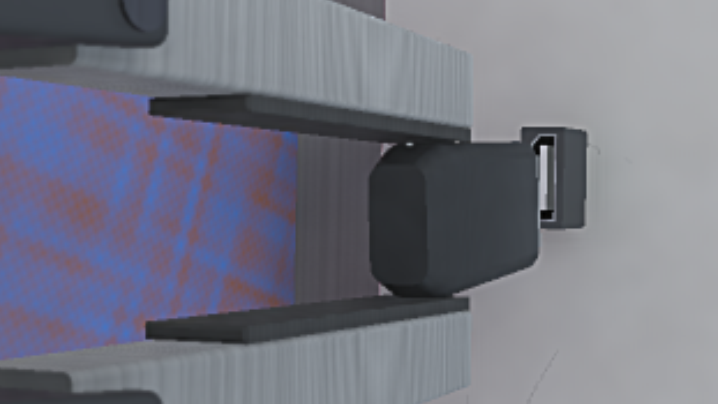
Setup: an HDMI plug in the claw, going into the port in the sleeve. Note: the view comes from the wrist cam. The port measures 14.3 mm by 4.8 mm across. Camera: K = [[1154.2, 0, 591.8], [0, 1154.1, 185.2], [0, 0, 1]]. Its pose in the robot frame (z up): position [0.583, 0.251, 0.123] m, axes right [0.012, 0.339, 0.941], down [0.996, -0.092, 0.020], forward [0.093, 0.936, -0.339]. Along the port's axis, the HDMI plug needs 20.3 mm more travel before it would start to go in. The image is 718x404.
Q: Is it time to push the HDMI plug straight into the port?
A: No. Tilt the HDMI plug's back end 3.1° up in the image and 4.3° away from the camera, pivoting on its tip. Move the HDMI plug 4 mm up in the image and 6 mm away from the camera. Then slide it straight in.

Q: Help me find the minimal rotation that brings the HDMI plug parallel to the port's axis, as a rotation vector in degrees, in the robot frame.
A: [4, 0, -3]

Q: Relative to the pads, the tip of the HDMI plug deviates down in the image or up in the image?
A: Up

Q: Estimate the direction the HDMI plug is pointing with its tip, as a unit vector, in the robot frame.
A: [0.05, 1.00, -0.08]
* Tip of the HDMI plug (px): (526, 201)
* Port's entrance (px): (541, 177)
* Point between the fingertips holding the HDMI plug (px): (430, 219)
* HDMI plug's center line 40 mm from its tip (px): (420, 220)
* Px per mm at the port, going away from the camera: 5.3
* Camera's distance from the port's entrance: 20.0 cm
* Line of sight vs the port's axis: 22.3°
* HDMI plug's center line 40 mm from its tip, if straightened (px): (398, 202)
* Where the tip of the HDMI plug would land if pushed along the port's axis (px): (573, 201)
